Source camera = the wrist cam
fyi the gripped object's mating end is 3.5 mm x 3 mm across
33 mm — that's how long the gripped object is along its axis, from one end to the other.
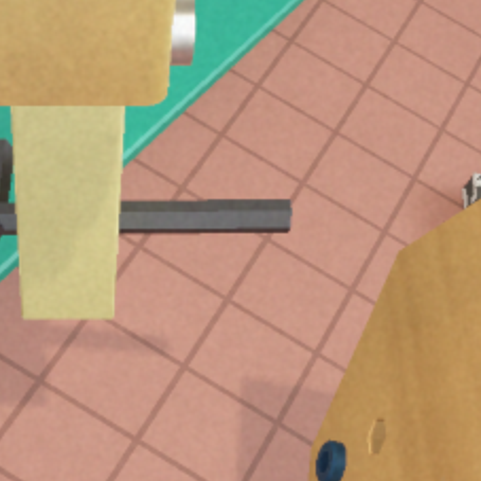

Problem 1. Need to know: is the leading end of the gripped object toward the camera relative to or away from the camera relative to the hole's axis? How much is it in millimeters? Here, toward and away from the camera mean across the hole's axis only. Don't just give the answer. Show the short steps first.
Tip at (290, 215), hole at (376, 436)
Gap along the axis ≈ 10.6 mm
Pushed straight in, it lands at (385, 235)
Its miss has a component of 36.0 px away from the camera
Scale that way ≈ 4.2 px/mm
Offset = 36.0 / 4.2 = 8.6 mm
Final answer: Away, 8.6 mm
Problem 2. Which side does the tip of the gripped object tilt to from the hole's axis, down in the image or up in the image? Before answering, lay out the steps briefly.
Tip at (290, 215)
20 mm back along its center line: (94, 217)
If it were straight, that would be at (101, 177)
The difference has a component of 37.7 px down in the image
At about 10.19 px/mm, that's 37.7 / 10.19 = 3.7 mm
Its rear end leans asin(3.7 / 20) = 11° that way, so its tip points up in the image
Final answer: Up
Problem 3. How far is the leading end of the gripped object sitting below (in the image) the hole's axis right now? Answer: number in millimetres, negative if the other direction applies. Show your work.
Tip at (290, 215), hole at (376, 436)
Gap along the axis ≈ 10.6 mm
Pushed straight in, it lands at (385, 235)
Its miss has a component of 199.6 px up in the image
Scale that way ≈ 10.01 px/mm
Offset = 199.6 / 10.01 = 19.9 mm
Final answer: -19.9
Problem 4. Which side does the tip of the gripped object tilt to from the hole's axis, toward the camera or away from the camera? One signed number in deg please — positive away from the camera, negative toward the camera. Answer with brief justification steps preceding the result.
If it were straight, the gripped object would be seen about 71° from end-on
It's seen about 85° from end-on
Its rear end leans 85 - 71 = 14° away from the camera, so its tip points toward the camera
Final answer: -14
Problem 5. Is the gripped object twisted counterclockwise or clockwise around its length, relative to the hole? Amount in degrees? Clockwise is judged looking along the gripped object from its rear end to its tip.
Can't tell exactly from this view: probably between 10° clockwise and 19° counterclockwise. I'd look again from closer, or from another side.
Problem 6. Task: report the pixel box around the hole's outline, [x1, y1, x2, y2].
[368, 419, 385, 453]
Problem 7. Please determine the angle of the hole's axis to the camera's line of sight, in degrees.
65°
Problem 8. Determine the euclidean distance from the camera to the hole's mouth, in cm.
12.3 cm
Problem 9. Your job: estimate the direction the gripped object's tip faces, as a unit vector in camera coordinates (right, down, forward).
[1.00, 0.01, -0.09]
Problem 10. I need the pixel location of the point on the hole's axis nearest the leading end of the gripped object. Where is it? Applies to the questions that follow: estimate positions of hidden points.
(277, 419)
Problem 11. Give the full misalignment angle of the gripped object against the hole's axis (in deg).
18°
